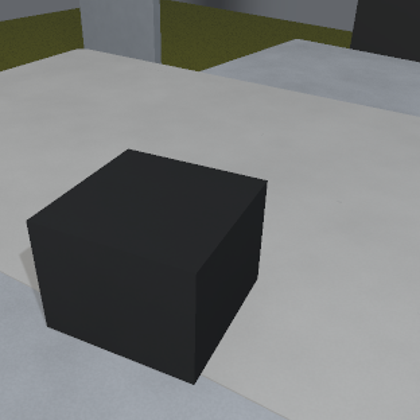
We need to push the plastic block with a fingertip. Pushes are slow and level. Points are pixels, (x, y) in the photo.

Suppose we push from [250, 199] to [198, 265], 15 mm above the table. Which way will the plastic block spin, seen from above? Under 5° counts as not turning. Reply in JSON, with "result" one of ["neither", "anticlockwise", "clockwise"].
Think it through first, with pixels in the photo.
In the photo, it goes mostly down.
The center of mass is at [157, 253]. Projected to the push's height, it's at [157, 265].
The push's line passes right of the center of mass.
Pushing down, right of the center of mass, turns it clockwise.
Answer: {"result": "clockwise"}
